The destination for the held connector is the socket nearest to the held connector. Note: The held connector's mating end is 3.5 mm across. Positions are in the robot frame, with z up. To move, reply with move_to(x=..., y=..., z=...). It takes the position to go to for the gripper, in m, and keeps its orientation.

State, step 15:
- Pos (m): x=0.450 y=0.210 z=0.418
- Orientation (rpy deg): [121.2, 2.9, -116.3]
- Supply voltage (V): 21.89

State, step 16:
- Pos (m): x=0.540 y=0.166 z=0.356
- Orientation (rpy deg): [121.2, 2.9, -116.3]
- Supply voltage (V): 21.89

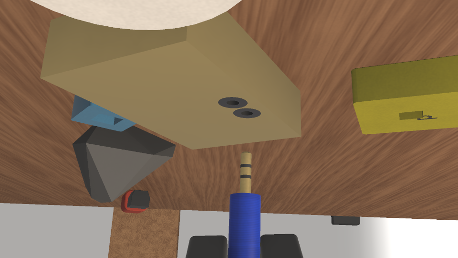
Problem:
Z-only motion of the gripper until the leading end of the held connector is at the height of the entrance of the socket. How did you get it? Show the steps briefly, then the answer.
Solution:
Now at x=0.540 y=0.166 z=0.356
Move by x=0.000 y=0.000 z=-0.013
x: 0.540 + 0.000 = 0.540
y: 0.166 + 0.000 = 0.166
z: 0.356 - 0.013 = 0.343
Final answer: move_to(x=0.540, y=0.166, z=0.343)
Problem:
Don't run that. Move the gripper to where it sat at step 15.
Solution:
move_to(x=0.450, y=0.210, z=0.418)
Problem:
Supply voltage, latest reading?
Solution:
21.89 V
